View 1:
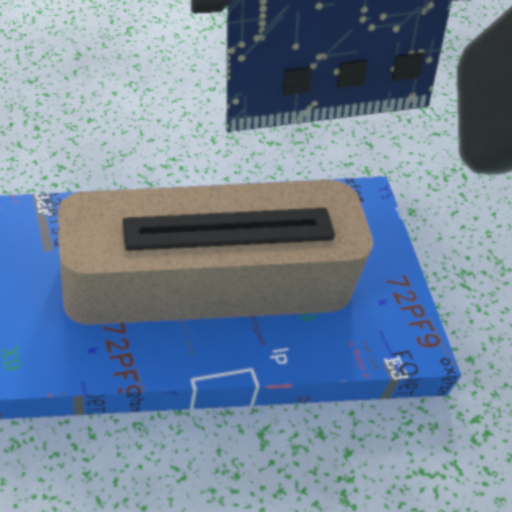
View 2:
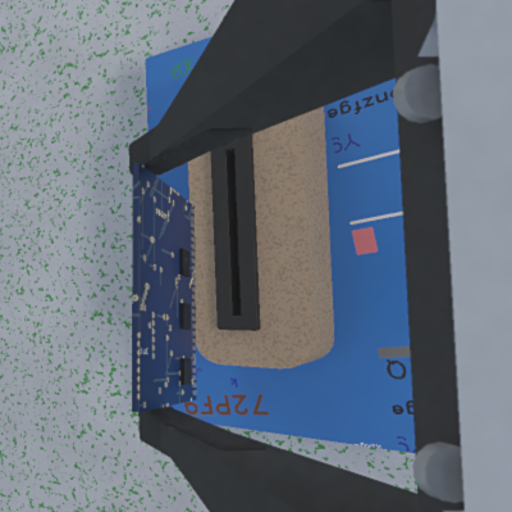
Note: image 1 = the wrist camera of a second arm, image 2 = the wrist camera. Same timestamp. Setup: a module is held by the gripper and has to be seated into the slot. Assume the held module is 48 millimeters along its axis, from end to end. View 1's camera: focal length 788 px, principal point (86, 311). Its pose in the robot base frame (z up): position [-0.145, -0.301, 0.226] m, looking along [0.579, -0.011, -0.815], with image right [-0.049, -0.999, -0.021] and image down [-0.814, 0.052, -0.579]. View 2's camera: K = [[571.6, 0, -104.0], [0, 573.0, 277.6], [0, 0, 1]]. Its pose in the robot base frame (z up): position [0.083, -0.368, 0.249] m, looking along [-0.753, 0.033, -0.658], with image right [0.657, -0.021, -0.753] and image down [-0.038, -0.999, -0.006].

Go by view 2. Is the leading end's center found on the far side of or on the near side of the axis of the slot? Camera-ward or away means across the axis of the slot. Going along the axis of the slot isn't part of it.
Near side

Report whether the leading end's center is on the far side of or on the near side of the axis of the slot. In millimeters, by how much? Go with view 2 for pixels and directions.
4.6 mm to the near side

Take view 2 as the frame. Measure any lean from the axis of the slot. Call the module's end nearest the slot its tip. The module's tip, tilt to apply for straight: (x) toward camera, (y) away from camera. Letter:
x

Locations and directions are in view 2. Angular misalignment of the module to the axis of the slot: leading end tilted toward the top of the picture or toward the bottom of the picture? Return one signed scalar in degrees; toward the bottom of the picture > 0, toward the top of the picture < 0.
6

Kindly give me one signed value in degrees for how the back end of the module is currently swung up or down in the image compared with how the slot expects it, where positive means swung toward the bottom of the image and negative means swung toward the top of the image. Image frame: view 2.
-6°

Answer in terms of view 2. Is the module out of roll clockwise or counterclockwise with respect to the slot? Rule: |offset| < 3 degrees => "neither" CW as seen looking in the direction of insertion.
neither

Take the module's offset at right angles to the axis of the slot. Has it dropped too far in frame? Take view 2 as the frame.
Yes

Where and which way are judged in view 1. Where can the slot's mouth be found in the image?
(227, 226)

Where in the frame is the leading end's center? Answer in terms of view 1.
(326, 118)

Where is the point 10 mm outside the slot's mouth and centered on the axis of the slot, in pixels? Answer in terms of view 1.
(232, 203)

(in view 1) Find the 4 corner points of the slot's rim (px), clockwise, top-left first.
(139, 227), (315, 218), (317, 224), (139, 233)

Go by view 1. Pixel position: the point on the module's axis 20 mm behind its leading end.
(334, 50)

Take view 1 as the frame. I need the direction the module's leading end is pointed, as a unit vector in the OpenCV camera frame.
[0.12, 0.69, 0.72]

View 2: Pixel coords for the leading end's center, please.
(192, 301)

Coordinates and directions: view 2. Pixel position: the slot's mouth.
(233, 232)

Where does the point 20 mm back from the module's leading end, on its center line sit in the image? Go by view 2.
(172, 295)

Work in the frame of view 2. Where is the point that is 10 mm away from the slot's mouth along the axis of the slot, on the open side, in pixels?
(221, 230)

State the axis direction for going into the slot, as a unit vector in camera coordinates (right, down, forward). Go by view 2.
[0.75, 0.01, 0.66]

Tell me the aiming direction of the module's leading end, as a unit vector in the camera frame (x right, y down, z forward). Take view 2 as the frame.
[0.65, 0.11, 0.76]

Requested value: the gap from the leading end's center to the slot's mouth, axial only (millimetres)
39.5

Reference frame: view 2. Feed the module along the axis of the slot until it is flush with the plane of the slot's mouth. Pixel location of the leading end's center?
(242, 298)

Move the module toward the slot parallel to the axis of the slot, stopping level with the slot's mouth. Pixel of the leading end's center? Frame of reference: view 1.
(297, 217)

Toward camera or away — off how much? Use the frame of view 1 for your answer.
9.4 mm away from the camera.

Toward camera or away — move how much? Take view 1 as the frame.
9.4 mm toward the camera.
